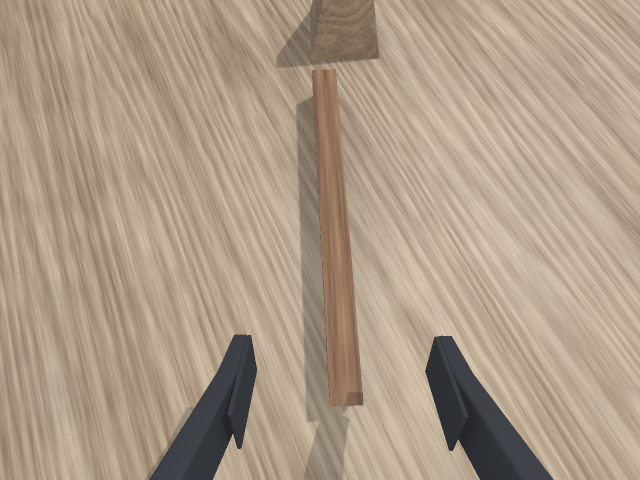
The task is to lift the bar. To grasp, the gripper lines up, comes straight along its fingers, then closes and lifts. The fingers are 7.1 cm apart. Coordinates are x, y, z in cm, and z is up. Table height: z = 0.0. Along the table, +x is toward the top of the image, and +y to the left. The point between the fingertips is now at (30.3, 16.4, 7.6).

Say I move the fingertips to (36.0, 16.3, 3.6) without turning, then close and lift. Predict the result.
The fingers miss it, and close on air.

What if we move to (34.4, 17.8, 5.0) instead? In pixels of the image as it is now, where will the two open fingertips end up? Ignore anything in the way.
(242, 267) and (378, 267)

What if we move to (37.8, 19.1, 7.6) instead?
(208, 186) and (356, 186)

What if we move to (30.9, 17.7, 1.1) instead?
(255, 338) and (372, 339)

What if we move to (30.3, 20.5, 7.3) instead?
(156, 352) and (326, 353)
